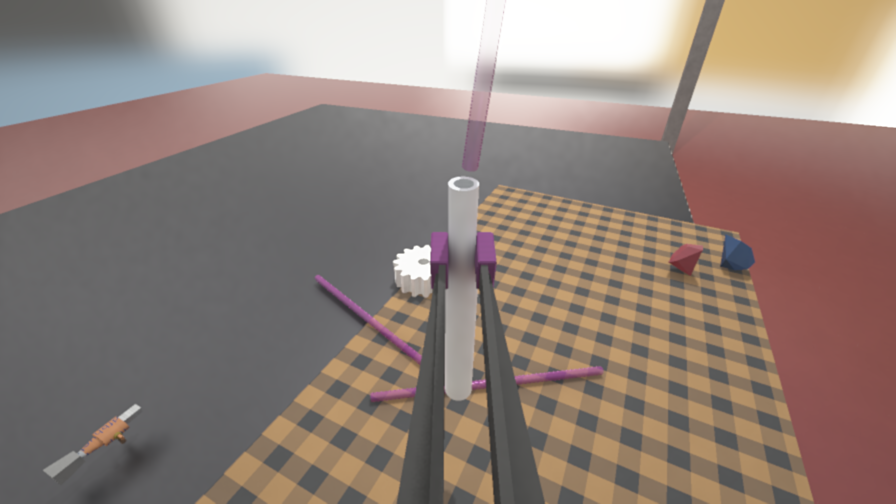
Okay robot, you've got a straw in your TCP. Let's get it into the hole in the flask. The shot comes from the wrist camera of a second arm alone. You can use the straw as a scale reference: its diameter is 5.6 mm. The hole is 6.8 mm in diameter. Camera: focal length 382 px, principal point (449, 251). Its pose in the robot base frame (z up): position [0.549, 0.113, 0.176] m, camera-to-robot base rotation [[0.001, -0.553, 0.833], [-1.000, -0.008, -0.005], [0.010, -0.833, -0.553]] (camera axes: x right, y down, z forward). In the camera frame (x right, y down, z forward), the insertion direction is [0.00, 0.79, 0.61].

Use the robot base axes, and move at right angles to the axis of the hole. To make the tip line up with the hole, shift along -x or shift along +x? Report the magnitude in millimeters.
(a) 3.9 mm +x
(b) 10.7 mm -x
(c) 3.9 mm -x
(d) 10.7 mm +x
b
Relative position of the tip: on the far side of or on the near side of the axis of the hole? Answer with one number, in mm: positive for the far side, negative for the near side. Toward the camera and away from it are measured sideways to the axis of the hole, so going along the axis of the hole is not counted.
10.8
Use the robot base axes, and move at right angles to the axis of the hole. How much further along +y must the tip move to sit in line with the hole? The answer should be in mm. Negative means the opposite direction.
2.4
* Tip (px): (469, 167)
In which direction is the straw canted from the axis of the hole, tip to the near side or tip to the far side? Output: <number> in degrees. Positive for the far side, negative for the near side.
1.5
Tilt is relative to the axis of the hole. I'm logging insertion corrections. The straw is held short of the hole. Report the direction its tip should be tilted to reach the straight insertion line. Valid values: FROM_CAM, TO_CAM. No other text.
TO_CAM
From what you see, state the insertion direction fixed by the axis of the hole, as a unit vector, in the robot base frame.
[0.07, -0.01, -1.00]
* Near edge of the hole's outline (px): (463, 188)
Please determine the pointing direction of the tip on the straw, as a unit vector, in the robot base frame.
[0.10, 0.10, -0.99]
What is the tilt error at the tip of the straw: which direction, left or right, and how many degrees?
Left, 6.3°
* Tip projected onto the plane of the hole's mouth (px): (469, 168)
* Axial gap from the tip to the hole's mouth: 0.5 mm
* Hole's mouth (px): (463, 183)
